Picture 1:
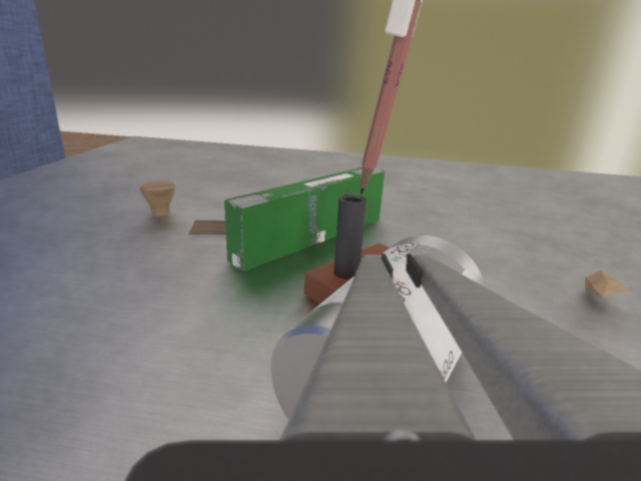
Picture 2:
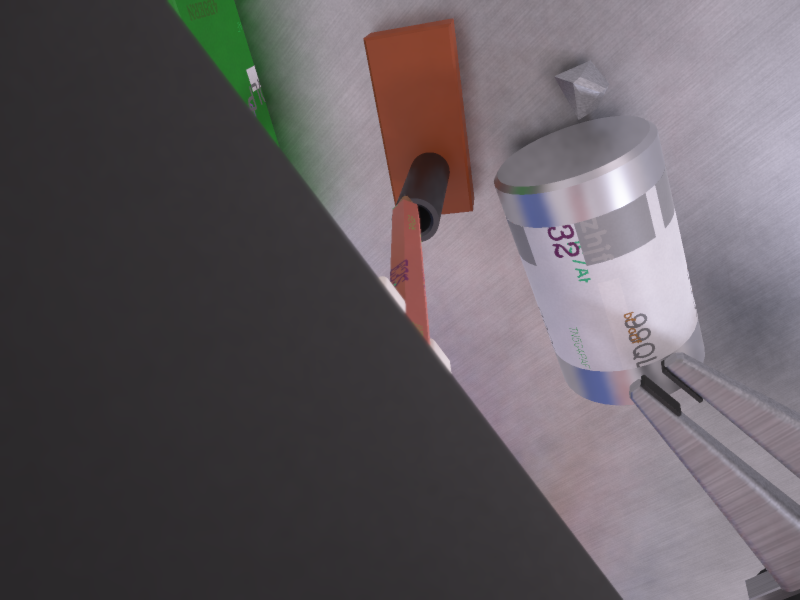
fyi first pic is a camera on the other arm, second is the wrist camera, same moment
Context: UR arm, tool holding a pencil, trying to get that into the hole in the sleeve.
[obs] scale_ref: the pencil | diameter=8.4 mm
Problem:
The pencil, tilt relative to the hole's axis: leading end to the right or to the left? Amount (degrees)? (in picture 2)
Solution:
Left, 7 deg

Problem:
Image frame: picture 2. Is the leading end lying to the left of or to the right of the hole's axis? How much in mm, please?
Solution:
Left, 5.6 mm

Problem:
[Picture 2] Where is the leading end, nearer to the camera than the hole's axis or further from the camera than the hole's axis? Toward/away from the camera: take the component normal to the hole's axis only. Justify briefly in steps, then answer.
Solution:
Picture 2: leading end at (405, 195), hole at (415, 220)
Picture 1: leading end at (361, 194), hole at (352, 198)
Let g be the gap along the axis, d the offset away from picture 2's camera, and s the offset to the right in picture 2
s ≈ -5.6 mm
In picture 2 it looks -6.8 mm out along the axis: 0.43 g + 0.9 d + 0.03 s = -6.8
In picture 1 it looks 2.8 mm out along the axis: 0.95 g - 0.12 d - 0.29 s = 2.8
Solving: g = 0.3 mm, d = -7.5 mm
Answer: Nearer

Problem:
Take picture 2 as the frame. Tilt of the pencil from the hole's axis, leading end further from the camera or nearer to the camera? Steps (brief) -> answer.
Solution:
If it were straight, the pencil would be seen about 23° from end-on
It's seen about 17° from end-on
Its back end leans 23 - 17 = 6° nearer to the camera, so its leading end points further from the camera
Answer: Further
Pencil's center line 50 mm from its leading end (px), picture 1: (384, 107)
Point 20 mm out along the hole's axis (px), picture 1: (355, 163)
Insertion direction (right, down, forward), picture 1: [-0.05, 0.91, 0.41]
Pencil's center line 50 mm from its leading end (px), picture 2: (407, 256)
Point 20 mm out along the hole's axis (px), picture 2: (407, 248)
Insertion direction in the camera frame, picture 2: [0.14, -0.53, 0.84]
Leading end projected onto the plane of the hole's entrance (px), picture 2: (405, 195)
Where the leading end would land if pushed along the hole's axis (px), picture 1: (361, 194)
